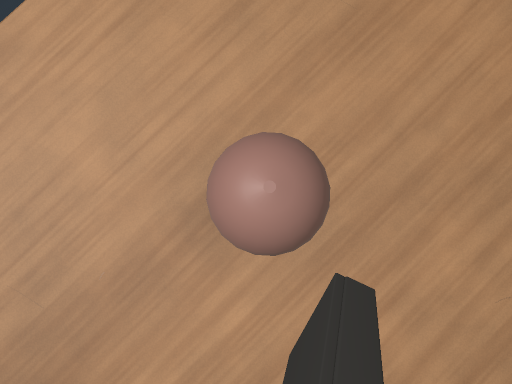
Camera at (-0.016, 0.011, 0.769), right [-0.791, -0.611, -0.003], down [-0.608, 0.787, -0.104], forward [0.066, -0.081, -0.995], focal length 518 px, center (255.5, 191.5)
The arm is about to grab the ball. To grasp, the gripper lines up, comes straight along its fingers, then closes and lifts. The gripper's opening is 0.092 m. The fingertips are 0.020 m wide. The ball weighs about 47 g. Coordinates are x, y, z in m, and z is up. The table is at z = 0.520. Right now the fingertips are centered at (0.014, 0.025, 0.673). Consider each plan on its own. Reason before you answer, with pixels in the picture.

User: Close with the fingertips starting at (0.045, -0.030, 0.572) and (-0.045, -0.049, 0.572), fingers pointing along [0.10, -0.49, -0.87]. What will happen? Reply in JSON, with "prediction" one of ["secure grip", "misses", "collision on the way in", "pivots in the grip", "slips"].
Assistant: Open fingertips: (197, 66) and (412, 167)
Their height above the table: 0.052 m
Way in: clear.
Between the pads: nothing. They close 0.004 m to the side of it.
Answer: {"prediction": "misses"}

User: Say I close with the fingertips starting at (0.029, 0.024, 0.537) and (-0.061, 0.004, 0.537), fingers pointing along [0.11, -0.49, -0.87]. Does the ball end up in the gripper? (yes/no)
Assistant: Open fingertips: (160, 207) and (347, 295)
Their height above the table: 0.017 m
Way in: clear.
The fingers overlap it by 0.017 m from their tips.
They only catch its edge, so the first finger pushes it aside.
Answer: no

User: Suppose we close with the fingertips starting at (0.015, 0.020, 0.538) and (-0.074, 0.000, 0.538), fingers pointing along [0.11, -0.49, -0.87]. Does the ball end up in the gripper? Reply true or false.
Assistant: Open fingertips: (188, 219) and (377, 309)
Their height above the table: 0.018 m
Way in: clear.
The fingers overlap it by 0.016 m from their tips.
They only catch its edge, so the first finger pushes it aside.
Answer: false

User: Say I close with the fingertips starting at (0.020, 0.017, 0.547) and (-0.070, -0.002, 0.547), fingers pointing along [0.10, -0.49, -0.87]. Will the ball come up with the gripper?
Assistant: Open fingertips: (182, 205) and (378, 301)
Their height above the table: 0.027 m
Way in: clear.
The fingers overlap it by 0.014 m from their tips.
They meet a corner or a slope.
That's too steep for friction to hold.
Answer: No
